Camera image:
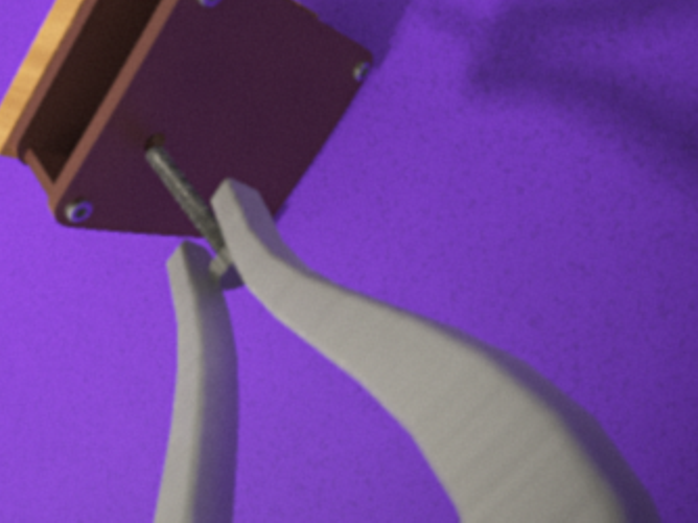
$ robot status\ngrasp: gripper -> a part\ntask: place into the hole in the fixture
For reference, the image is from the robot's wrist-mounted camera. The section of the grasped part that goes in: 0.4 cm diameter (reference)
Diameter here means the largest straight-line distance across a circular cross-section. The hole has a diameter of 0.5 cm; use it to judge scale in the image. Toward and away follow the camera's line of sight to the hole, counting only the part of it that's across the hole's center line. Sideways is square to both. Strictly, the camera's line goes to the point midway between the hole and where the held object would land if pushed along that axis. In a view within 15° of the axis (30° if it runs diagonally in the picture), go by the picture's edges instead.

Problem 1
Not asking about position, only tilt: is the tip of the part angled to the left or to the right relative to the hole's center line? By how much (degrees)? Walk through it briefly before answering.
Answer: Tip at [155, 153]
20 mm back along its center line: [204, 219]
If it were straight, that would be at [213, 217]
The difference has a component of 7.8 px to the left
At about 5.67 px/mm, that's 7.8 / 5.67 = 1.4 mm
Its back end leans asin(1.4 / 20) = 4° that way, so its tip points to the right
Final answer: 4° right
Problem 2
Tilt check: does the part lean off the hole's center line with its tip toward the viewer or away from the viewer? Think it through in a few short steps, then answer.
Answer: If it were straight, the part would be seen about 51° from end-on
It's seen about 48° from end-on
Its back end leans 51 - 48 = 3° toward the viewer, so its tip points away from the viewer
Final answer: away
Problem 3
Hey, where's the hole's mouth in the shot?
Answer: [155, 142]
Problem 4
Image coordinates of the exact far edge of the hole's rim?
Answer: [160, 148]
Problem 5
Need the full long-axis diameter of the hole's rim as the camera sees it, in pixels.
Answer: 25
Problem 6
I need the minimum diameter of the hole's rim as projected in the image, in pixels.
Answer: 16
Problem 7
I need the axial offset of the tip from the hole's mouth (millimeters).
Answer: 2.4
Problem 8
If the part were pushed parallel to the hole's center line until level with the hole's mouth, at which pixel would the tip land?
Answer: [149, 146]
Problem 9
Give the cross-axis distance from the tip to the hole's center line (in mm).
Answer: 1.5
